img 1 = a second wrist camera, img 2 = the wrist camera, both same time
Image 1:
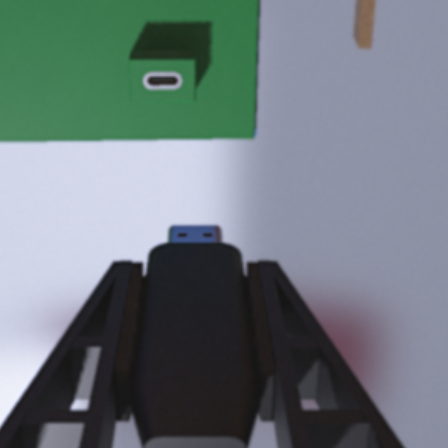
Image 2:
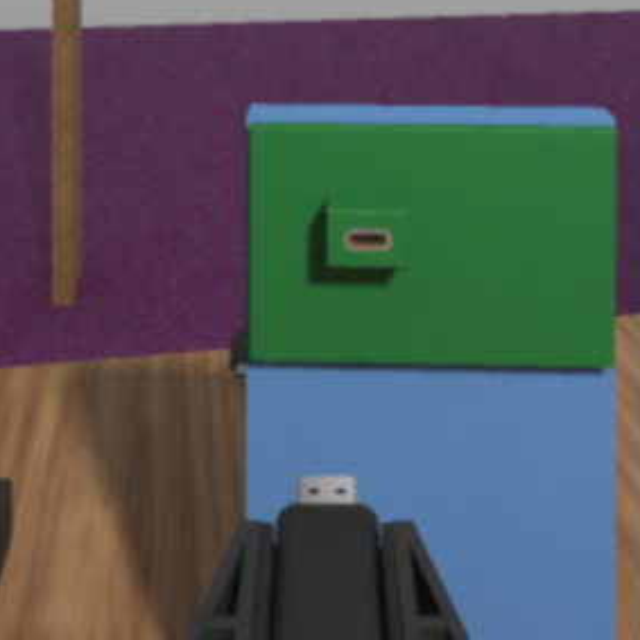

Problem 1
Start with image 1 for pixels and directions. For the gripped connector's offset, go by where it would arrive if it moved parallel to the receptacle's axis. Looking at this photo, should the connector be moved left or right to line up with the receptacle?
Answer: It should be moved left.
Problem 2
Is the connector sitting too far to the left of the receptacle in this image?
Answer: No
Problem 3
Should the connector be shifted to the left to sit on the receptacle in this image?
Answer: Yes
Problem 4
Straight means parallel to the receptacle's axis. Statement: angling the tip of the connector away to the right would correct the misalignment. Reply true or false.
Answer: false
